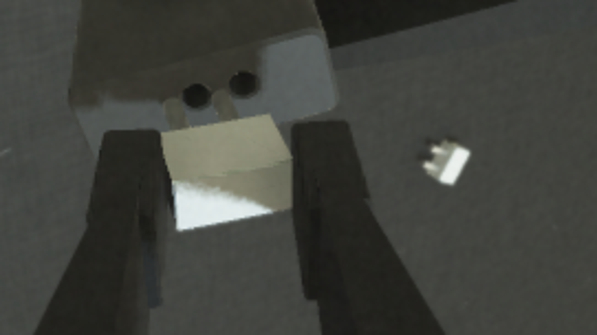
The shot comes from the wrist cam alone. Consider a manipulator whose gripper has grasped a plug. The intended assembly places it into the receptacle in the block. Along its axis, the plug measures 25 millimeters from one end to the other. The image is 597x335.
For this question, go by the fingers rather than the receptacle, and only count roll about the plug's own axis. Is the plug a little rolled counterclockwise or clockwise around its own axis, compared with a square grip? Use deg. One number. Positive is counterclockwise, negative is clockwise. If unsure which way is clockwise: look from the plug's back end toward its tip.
0.3
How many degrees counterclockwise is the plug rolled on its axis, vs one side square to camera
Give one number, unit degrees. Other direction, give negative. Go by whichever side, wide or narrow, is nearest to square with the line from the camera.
-14.9
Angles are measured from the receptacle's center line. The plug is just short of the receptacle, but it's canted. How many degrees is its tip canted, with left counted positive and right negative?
+9.4°
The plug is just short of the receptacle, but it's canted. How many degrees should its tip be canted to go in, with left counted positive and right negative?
-9.4°
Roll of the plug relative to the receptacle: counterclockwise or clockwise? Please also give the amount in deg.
clockwise, 12.2°
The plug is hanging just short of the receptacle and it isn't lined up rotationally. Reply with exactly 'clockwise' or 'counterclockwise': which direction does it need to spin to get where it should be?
counterclockwise
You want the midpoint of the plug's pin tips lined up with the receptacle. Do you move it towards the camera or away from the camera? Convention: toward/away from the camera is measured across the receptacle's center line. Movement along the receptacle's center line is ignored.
towards
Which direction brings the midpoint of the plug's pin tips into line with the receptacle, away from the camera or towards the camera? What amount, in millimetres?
towards, 0.7 mm
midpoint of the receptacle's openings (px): (219, 91)
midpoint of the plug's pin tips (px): (196, 101)
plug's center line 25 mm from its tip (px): (235, 196)
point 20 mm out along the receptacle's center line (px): (230, 170)
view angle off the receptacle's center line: 35.1°
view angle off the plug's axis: 34.9°
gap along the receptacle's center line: 1.1 mm
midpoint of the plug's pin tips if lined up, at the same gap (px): (220, 95)
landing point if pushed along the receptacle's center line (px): (195, 98)
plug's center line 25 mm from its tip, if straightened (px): (206, 205)
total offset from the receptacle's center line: 4.1 mm
